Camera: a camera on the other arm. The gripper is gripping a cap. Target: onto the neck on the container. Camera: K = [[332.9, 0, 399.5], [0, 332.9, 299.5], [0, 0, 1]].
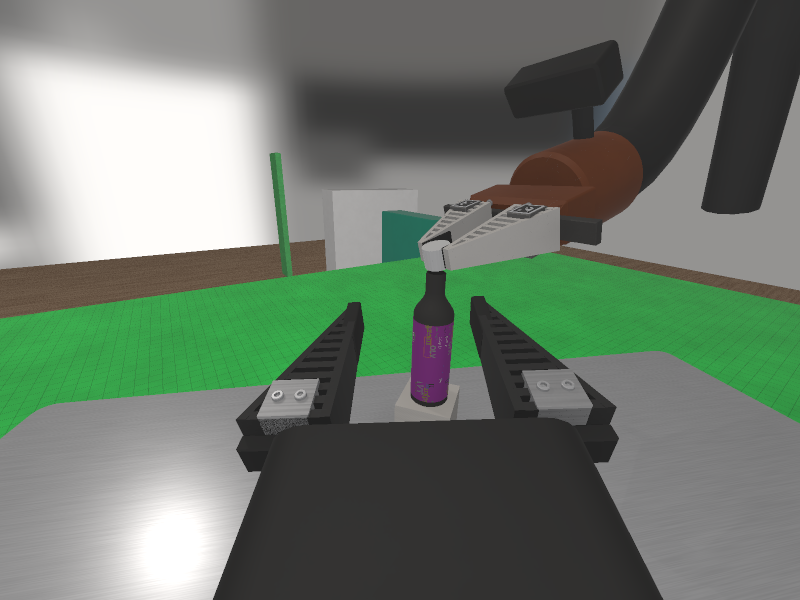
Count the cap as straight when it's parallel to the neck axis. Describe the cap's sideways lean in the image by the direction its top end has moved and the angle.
Left, 12°
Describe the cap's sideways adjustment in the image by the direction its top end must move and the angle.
Right, 12°
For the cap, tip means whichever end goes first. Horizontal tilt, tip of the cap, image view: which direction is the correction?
Left
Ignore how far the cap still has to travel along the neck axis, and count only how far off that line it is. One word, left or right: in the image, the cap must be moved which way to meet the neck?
left
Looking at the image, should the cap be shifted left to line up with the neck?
Yes
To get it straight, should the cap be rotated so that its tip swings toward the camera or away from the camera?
Toward the camera
